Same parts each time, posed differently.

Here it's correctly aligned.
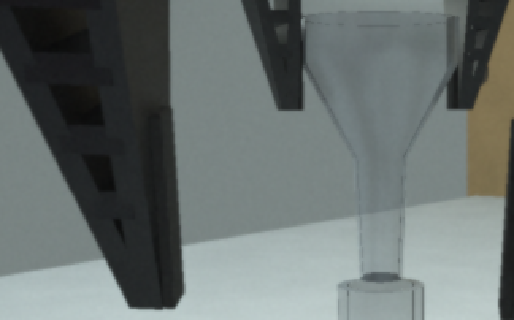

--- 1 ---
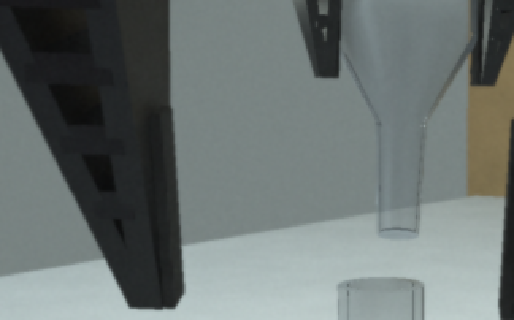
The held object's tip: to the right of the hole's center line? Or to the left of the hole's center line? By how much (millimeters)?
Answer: Right, 4.2 mm
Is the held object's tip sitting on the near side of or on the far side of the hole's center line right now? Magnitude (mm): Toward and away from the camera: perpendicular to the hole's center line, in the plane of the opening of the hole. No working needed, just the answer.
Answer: Far side, 1.7 mm
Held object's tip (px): (397, 235)

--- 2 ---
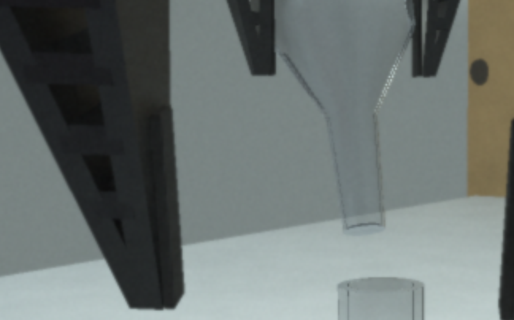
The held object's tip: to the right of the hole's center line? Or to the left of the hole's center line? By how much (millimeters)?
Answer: Left, 3.9 mm
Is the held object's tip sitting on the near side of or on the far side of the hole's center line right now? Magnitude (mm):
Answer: Far side, 1.0 mm
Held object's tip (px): (364, 230)

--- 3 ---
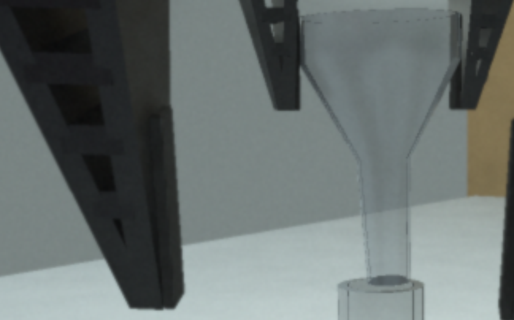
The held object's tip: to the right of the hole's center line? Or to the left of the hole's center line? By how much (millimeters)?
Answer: Right, 1.9 mm
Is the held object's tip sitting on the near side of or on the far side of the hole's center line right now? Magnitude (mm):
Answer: Near side, 4.9 mm
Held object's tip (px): (388, 281)

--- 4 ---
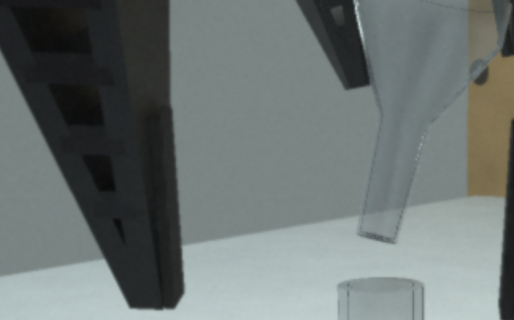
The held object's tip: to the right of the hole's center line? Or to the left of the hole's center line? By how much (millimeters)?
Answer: Left, 1.0 mm
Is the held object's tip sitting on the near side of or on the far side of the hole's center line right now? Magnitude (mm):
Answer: Far side, 2.9 mm
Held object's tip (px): (376, 238)

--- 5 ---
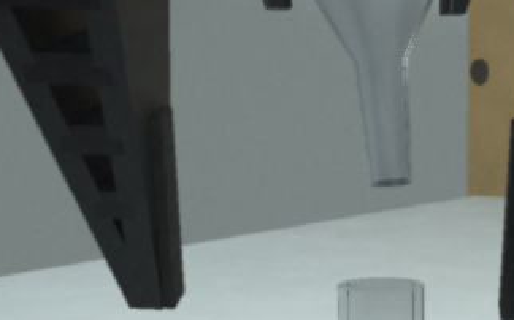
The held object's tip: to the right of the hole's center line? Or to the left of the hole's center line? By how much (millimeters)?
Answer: Right, 2.6 mm
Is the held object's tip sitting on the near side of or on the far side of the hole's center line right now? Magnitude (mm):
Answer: Far side, 1.1 mm
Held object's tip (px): (390, 184)
